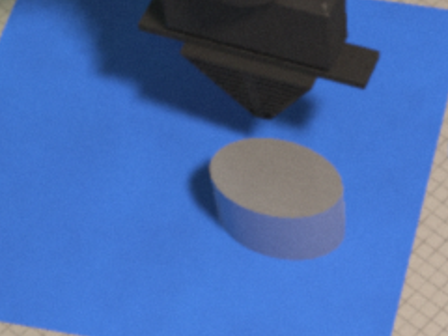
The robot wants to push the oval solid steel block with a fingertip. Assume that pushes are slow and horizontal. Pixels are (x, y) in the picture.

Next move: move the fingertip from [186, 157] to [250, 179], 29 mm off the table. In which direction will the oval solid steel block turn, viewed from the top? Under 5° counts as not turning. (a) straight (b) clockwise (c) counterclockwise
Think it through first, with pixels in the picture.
In the picture, it goes mostly right.
The center of mass is at [278, 199]. Projected to the push's height, it's at [277, 189].
The push's line passes through the center of mass.
Pushing right, through the center of mass, slides it with almost no turn.
Answer: a
